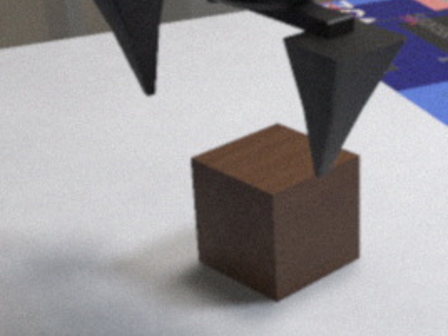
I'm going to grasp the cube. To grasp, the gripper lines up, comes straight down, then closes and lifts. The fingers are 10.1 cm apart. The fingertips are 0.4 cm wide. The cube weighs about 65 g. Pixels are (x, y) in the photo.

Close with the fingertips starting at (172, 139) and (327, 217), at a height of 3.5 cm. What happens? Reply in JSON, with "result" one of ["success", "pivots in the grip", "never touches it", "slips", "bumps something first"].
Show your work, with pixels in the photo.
Way in: clear.
The fingers overlap it by 1.3 cm from their tips.
Width at the pads: 4.7 cm
Once gripped, the pads press on it head-on.
Weight: about 65 g
Center of mass: (277, 209), 0.4 cm horizontally from the middle of where it's gripped
The pads can hold that.
Answer: {"result": "success"}
